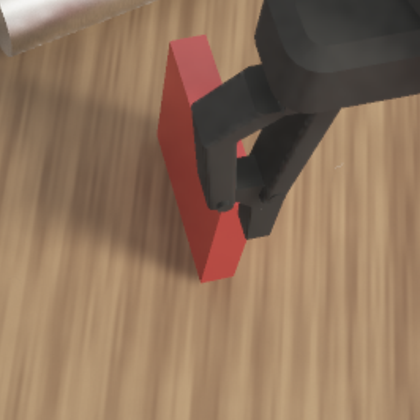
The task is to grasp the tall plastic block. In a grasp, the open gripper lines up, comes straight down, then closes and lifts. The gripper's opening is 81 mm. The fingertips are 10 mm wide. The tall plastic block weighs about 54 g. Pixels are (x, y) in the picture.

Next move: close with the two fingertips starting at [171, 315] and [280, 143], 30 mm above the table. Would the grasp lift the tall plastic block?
Yes.
